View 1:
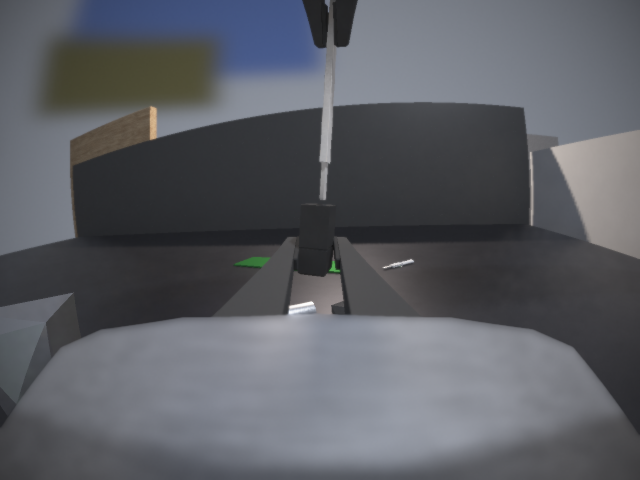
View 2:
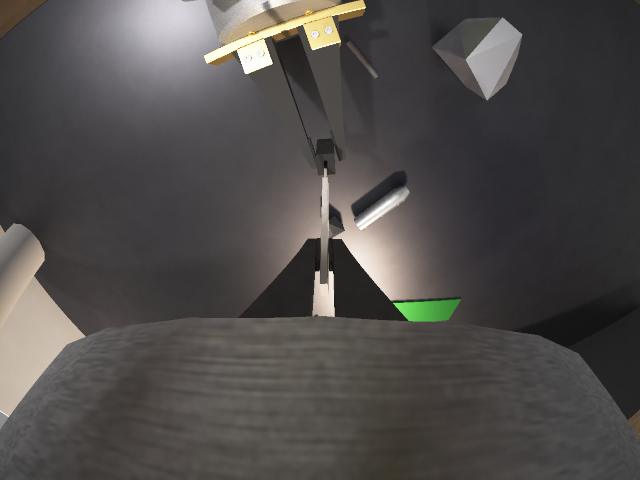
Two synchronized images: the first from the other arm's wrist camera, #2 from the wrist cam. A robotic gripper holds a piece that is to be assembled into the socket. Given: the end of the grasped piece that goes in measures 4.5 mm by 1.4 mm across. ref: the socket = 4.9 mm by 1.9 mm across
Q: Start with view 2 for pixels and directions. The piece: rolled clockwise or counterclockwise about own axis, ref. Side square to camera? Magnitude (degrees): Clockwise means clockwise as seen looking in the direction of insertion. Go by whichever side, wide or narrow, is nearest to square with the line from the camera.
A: Can't tell exactly from this view: somewhere between 9° clockwise and 25° counterclockwise. A closer look or another angle would help.
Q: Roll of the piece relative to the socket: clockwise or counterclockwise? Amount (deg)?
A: Can't tell exactly from this view: somewhere between 9° clockwise and 24° counterclockwise. A closer look or another angle would help.
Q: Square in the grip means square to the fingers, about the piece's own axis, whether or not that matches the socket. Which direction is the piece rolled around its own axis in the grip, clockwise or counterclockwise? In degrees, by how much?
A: Hard to tell from this view: probably between 1° clockwise and 33° counterclockwise. I'd look again from closer, or from another side.
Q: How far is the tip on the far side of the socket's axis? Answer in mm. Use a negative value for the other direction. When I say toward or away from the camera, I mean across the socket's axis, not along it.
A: +3.5
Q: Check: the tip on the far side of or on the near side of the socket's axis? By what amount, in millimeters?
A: Far side, 3.5 mm
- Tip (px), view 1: [322, 199]
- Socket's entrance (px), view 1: [319, 204]
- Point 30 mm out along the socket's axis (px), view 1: [324, 123]
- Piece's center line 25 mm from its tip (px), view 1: [326, 134]
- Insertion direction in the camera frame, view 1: [-0.06, 0.98, 0.16]
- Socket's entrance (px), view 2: [325, 164]
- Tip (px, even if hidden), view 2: [325, 171]
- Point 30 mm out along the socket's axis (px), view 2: [325, 191]
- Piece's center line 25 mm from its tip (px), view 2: [325, 194]
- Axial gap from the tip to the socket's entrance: 1.8 mm
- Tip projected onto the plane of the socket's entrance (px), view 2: [325, 170]
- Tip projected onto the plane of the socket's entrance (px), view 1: [322, 204]
